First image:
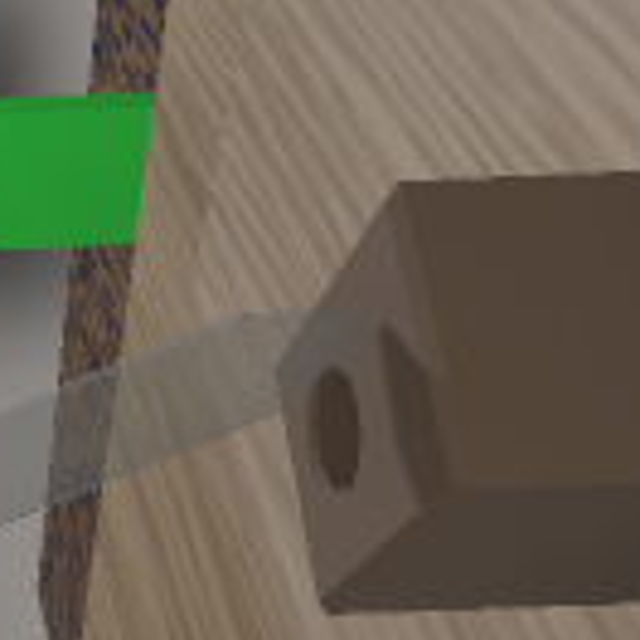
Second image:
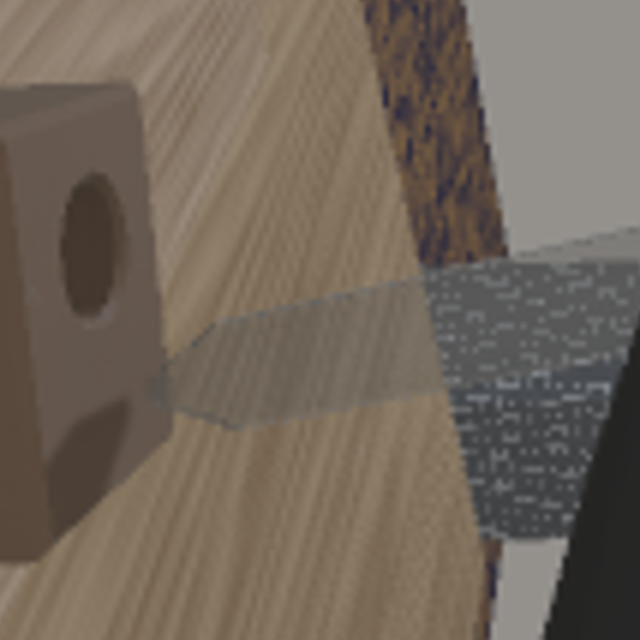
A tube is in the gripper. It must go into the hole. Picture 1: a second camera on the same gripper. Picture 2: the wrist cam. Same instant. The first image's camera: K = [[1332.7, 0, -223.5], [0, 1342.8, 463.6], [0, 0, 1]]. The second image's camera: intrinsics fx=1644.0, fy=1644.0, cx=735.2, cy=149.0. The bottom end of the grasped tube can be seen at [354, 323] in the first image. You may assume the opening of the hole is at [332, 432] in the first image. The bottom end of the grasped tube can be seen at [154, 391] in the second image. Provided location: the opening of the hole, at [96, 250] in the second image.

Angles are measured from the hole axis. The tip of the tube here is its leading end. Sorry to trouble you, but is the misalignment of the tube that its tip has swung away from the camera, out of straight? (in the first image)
No

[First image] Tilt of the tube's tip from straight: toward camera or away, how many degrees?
Toward, 6°
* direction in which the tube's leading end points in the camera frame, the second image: [-0.91, 0.22, 0.34]
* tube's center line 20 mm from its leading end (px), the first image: [173, 397]

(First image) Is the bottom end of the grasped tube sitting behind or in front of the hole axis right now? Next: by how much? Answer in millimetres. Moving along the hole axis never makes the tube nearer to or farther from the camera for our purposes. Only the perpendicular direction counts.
12.5 mm in front

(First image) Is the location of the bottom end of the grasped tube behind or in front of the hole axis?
in front
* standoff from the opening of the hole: 2.3 mm

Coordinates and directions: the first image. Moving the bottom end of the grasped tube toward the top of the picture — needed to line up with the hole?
no

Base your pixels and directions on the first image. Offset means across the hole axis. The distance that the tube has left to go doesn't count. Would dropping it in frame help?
Yes
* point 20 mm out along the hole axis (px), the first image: [157, 439]

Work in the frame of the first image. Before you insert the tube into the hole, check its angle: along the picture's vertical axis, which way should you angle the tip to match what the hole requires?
Down

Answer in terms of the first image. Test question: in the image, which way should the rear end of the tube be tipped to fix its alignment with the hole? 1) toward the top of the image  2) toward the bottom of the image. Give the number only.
1
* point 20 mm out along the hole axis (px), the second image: [294, 243]
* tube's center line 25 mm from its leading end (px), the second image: [354, 349]
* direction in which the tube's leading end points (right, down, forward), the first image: [0.91, -0.38, -0.13]
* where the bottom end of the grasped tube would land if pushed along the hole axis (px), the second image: [133, 392]
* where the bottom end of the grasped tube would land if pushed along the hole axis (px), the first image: [376, 322]

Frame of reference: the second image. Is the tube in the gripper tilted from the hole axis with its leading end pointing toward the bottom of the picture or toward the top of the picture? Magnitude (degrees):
9° down

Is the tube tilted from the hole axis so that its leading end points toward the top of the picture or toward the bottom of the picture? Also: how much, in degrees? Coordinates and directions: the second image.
9° down
